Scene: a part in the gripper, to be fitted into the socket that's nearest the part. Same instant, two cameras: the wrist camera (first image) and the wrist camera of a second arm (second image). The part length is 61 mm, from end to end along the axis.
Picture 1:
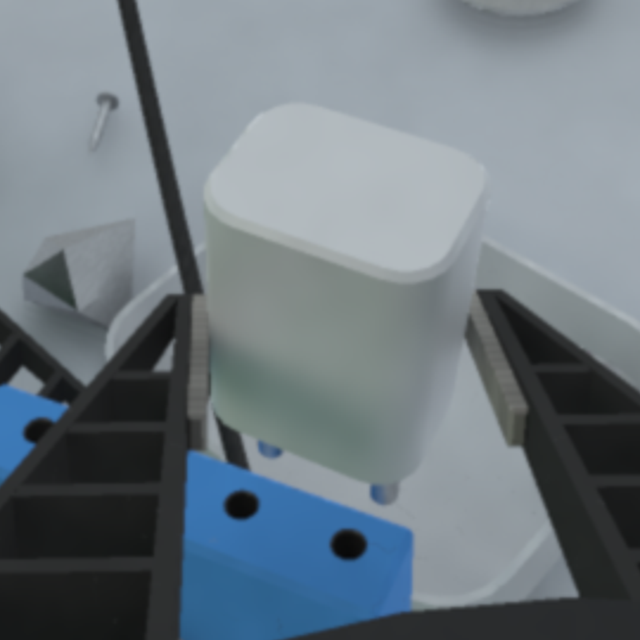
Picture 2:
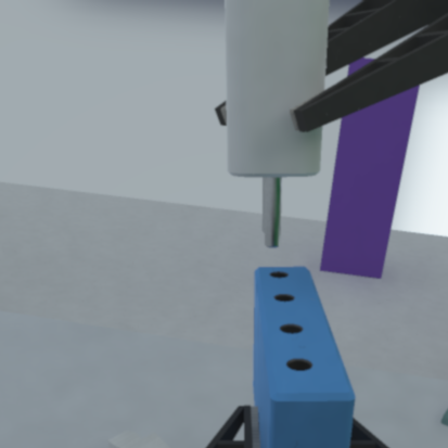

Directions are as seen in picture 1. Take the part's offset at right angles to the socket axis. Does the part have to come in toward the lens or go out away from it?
in

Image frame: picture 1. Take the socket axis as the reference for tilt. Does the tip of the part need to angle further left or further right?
Further right

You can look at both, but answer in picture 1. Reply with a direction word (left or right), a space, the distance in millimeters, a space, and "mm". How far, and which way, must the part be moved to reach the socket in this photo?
left 5.7 mm

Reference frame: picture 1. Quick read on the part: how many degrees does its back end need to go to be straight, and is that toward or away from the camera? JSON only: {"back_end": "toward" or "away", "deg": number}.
{"back_end": "away", "deg": 2}

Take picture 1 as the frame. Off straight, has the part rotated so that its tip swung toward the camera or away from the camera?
Away from the camera

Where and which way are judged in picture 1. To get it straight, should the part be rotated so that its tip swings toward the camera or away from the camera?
Toward the camera

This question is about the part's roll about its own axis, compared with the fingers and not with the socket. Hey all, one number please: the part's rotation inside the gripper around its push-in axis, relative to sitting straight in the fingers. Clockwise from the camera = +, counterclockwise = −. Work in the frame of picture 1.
28°
